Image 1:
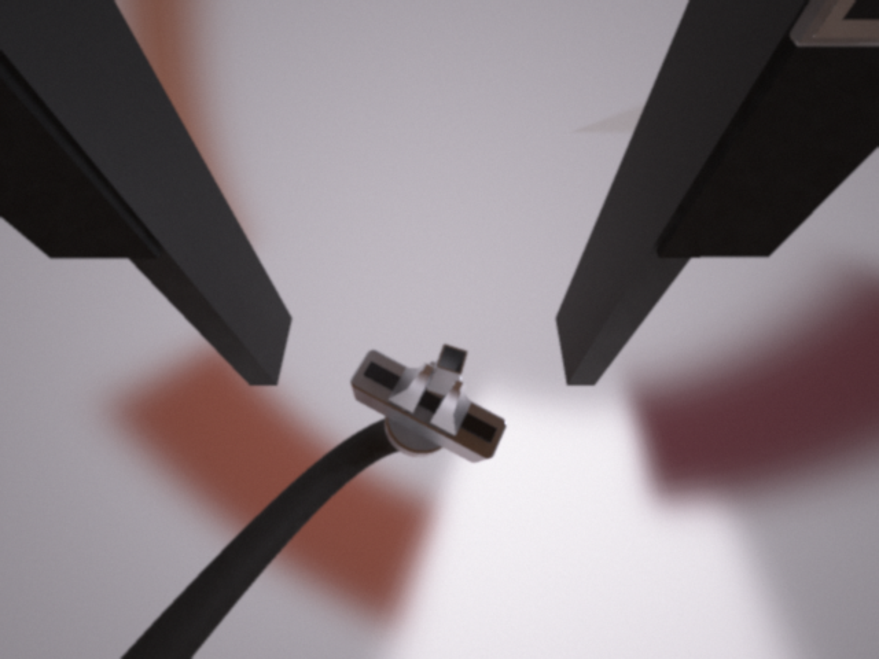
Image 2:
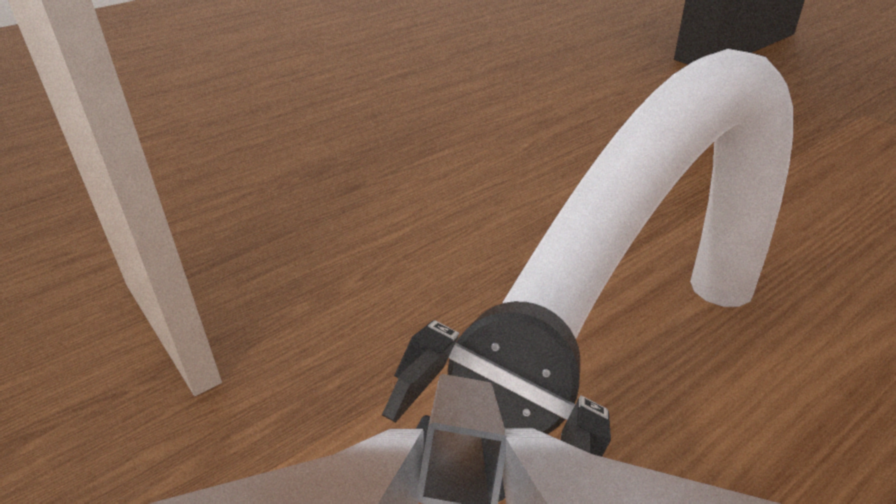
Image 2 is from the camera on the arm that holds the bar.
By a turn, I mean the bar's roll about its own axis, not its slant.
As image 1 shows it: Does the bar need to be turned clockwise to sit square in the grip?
yes
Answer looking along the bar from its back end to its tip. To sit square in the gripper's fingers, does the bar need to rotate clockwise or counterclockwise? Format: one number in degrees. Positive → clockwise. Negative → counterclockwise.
-10
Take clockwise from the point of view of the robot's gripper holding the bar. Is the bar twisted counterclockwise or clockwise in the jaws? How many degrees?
clockwise, 10°
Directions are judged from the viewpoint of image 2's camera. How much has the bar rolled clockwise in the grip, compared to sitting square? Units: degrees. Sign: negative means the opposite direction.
10
